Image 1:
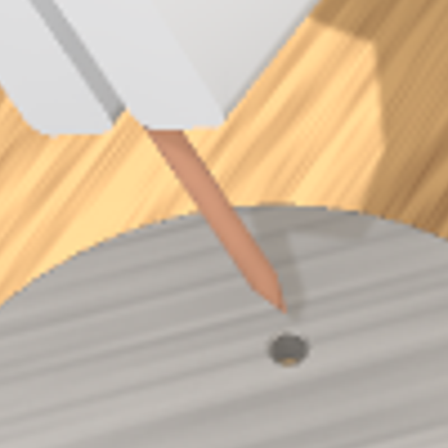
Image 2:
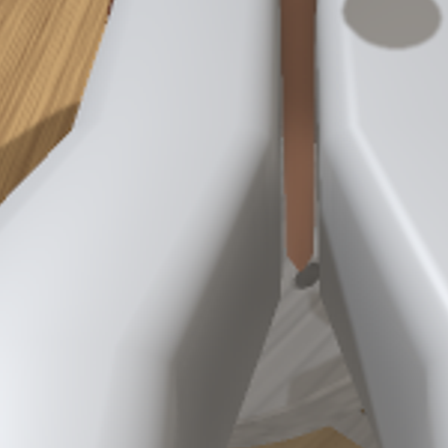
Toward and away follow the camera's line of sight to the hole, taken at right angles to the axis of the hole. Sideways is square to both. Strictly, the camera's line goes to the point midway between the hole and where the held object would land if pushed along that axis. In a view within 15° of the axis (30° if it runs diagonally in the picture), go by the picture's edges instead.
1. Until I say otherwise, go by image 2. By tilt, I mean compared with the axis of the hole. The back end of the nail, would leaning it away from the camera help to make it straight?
Yes

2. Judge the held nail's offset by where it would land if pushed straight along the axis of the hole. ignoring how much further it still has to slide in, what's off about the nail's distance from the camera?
it's too close

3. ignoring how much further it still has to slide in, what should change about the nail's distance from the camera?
make it farther

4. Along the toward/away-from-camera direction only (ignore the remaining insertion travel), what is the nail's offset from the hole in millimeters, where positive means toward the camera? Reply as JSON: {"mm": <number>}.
{"mm": 2.2}

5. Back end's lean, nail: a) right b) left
a
